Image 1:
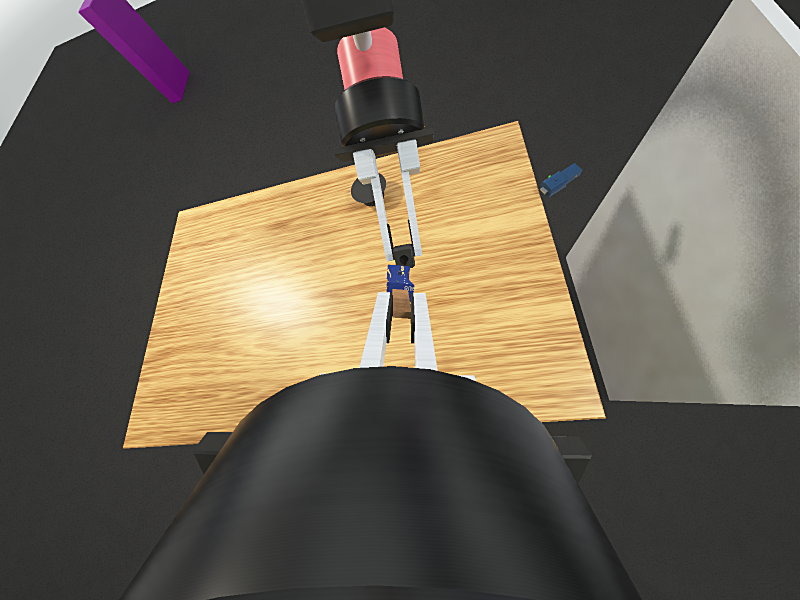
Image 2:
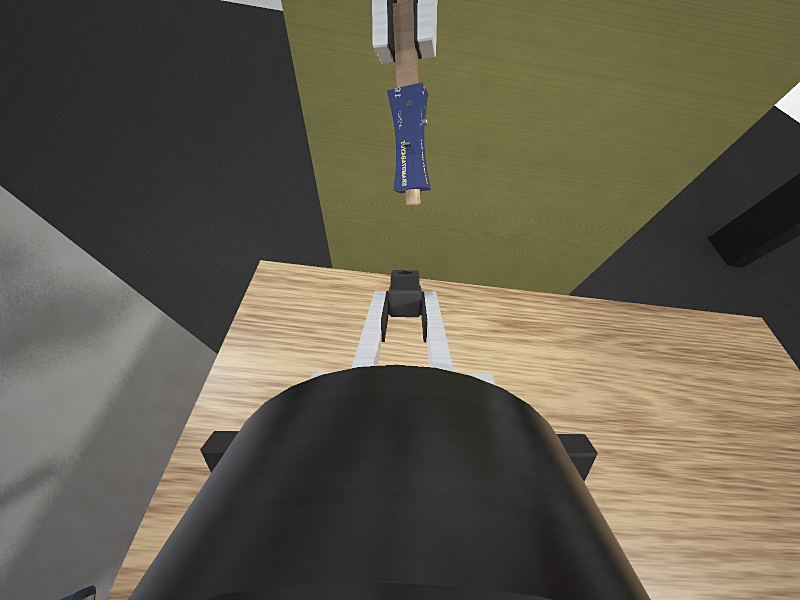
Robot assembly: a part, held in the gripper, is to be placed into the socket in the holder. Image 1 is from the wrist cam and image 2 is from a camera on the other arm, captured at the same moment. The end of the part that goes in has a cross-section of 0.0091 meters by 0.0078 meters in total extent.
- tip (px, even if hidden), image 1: [398, 270]
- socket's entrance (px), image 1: [403, 259]
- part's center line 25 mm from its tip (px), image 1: [398, 279]
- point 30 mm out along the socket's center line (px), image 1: [403, 266]
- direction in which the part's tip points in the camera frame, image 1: [-0.06, -0.40, 0.91]
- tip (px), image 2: [413, 204]
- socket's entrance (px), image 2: [405, 272]
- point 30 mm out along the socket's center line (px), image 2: [405, 218]
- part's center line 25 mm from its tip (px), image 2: [410, 153]
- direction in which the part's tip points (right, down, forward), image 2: [0.05, 0.97, 0.25]
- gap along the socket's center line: 37 mm
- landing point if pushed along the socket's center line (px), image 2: [412, 272]
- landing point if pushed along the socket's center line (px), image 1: [399, 261]
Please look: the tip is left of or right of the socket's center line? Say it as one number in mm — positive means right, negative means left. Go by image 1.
-4
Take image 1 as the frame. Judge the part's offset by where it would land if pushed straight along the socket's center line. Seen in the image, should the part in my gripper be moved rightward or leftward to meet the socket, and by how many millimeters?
Rightward, 4 mm
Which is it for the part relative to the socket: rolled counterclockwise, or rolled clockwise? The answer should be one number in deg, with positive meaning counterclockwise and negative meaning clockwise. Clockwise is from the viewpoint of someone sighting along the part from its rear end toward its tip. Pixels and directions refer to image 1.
-17
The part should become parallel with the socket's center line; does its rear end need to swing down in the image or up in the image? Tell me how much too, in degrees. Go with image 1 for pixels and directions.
2° up
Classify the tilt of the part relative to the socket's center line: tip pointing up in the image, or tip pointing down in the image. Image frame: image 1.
up
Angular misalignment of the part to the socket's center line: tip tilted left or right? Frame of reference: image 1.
left
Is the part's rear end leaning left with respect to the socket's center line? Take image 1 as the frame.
no
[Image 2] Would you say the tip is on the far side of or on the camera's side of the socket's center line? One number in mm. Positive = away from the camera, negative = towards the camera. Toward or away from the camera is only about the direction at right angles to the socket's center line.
+1
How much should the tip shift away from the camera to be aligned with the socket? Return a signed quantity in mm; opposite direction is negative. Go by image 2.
-1
